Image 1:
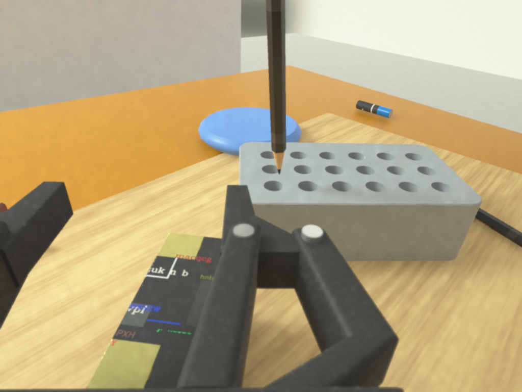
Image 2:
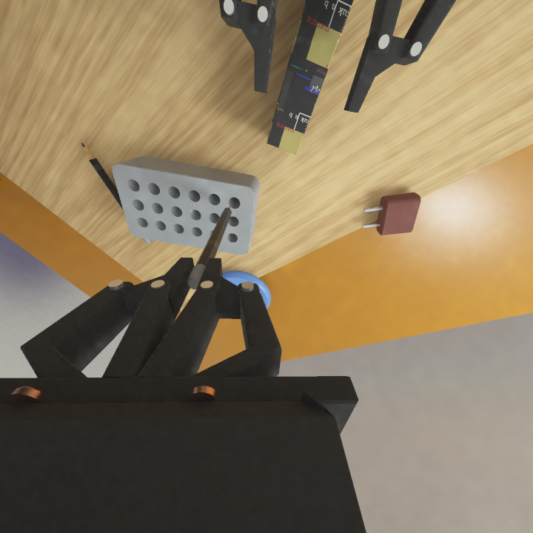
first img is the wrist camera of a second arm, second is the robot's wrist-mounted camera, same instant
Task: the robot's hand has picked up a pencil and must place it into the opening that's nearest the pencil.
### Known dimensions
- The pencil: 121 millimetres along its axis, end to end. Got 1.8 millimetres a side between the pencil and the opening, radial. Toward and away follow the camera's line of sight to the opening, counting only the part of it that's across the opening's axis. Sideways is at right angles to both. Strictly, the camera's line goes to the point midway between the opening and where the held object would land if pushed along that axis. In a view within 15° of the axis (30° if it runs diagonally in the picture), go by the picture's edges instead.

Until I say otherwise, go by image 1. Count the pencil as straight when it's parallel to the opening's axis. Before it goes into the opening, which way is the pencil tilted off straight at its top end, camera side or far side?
Camera side
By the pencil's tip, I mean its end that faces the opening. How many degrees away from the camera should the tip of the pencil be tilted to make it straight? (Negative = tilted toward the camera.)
-7°
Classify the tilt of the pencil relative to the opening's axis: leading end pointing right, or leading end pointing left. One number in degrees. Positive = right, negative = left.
+5
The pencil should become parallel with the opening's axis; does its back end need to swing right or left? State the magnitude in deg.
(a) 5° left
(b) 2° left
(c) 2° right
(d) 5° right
d
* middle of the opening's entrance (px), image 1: x=273, y=185
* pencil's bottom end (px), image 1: x=279, y=173
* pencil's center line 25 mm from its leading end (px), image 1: x=278, y=133
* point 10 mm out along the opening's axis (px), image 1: x=274, y=170
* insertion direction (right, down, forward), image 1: [-0.04, 0.84, 0.55]
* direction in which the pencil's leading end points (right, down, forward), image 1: [0.05, 0.77, 0.63]
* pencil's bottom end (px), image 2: x=229, y=206
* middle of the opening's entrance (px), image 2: x=234, y=203
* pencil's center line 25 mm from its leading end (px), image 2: x=225, y=215
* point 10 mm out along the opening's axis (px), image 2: x=232, y=207
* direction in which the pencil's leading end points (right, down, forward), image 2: [-0.03, -0.53, 0.85]
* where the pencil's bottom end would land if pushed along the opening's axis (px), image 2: x=231, y=204
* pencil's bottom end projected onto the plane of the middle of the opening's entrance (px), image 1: x=278, y=184
